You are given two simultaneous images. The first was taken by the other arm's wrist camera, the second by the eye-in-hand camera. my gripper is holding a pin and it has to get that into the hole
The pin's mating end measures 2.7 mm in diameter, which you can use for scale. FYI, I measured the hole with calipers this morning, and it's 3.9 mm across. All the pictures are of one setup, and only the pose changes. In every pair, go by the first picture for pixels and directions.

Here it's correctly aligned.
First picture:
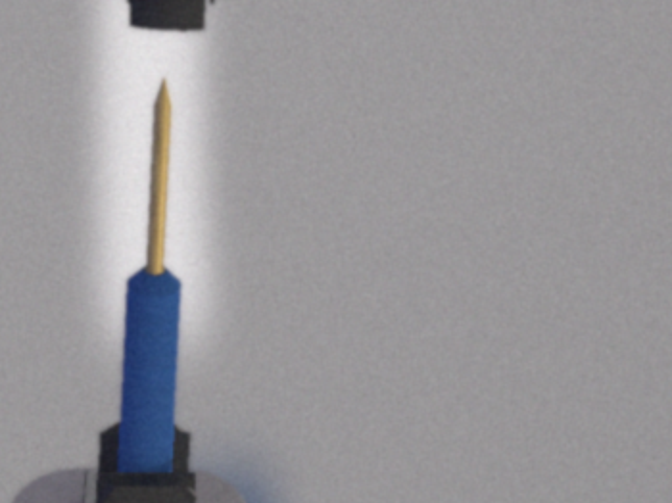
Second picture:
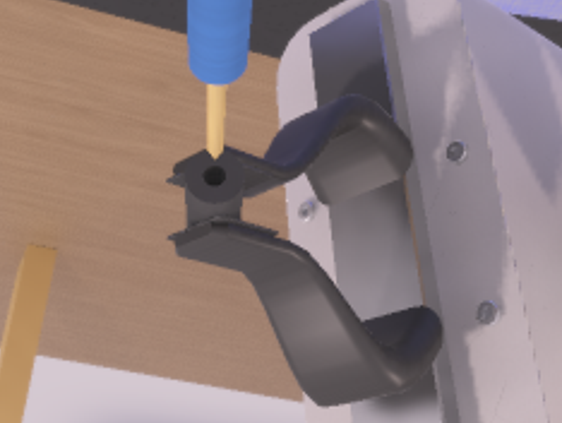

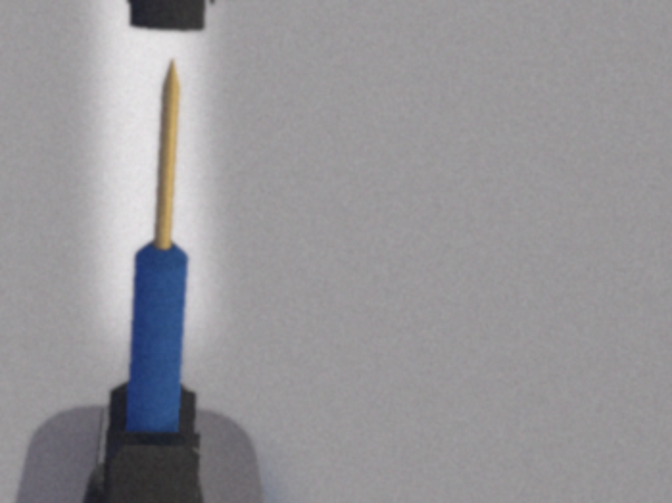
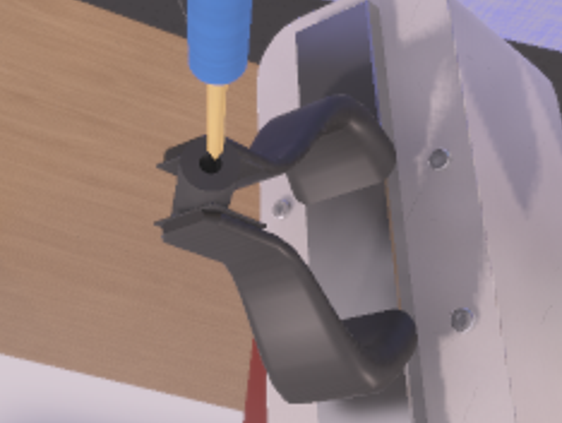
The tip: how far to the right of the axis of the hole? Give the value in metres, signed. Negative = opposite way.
+0.0010
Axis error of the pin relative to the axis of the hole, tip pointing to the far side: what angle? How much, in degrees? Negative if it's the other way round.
-6
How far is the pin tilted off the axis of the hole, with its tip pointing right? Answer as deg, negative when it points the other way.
0
